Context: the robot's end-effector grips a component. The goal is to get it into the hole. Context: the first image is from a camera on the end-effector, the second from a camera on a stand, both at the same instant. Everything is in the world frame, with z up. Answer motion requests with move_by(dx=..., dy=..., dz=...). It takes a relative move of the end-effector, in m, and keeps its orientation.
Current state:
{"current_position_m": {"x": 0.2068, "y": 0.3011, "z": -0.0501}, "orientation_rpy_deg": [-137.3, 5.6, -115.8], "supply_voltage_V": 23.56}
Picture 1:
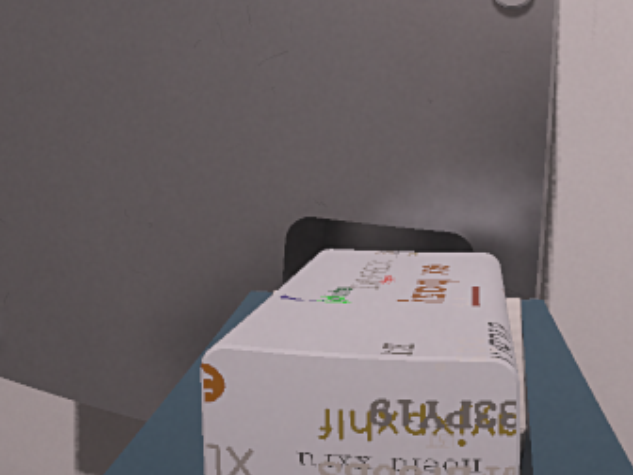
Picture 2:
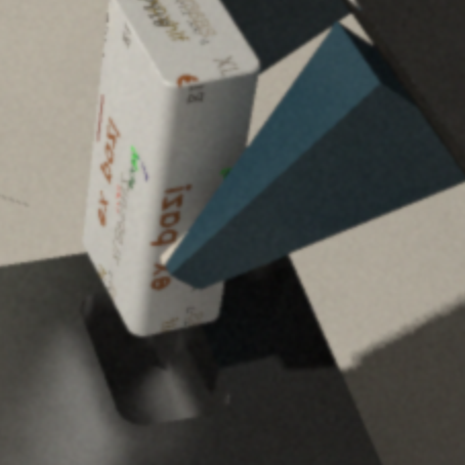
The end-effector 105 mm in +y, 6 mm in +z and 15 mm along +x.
move_by(dx=0.0150, dy=0.1050, dz=0.0060)
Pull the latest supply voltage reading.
23.56 V
